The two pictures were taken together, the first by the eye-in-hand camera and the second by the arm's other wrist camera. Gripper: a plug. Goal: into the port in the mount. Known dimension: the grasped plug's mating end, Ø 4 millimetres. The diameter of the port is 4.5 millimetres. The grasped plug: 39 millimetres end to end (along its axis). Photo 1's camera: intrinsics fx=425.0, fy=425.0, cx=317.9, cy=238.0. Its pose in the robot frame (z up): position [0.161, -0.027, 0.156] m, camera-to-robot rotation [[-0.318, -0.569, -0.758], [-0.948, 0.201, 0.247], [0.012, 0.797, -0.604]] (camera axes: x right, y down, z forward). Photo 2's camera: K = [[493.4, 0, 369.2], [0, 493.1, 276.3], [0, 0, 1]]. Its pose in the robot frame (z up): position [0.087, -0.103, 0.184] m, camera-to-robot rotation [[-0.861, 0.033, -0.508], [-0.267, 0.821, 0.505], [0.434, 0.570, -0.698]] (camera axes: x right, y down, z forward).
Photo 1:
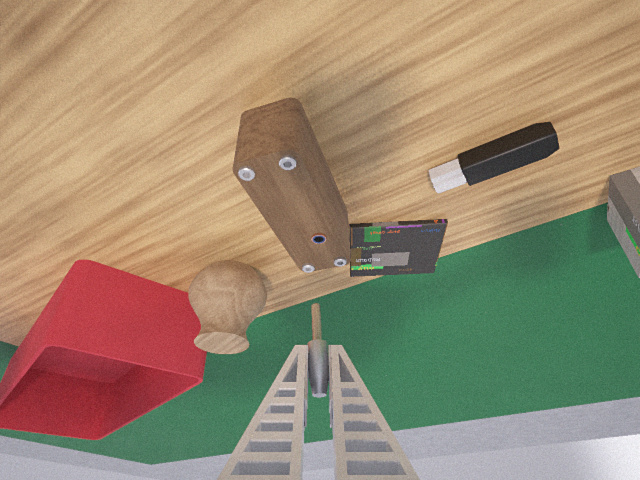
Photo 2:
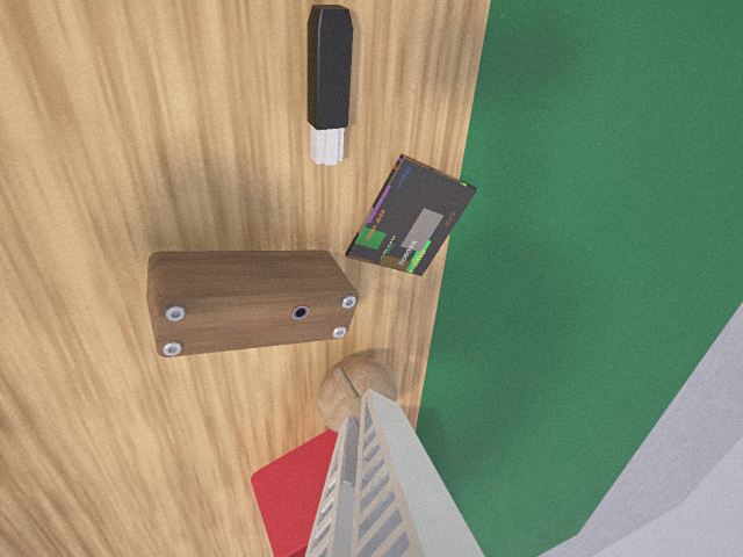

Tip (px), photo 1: (315, 304)
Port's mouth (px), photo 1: (318, 239)
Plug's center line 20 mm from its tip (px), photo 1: (317, 348)
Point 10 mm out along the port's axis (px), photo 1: (319, 256)
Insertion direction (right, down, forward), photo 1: [-0.01, -0.80, 0.60]
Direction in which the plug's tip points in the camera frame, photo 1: [-0.04, -0.81, 0.59]
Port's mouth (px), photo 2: (300, 312)
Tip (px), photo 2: (337, 370)
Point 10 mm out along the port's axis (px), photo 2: (308, 327)
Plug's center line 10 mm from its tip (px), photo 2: (348, 388)
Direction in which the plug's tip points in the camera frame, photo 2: [-0.46, -0.55, 0.69]
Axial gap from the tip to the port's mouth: 0.0320 m
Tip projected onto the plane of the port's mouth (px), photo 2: (308, 318)
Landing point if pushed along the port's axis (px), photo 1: (315, 246)
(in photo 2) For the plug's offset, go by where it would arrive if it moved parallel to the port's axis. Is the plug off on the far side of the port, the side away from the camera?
Yes
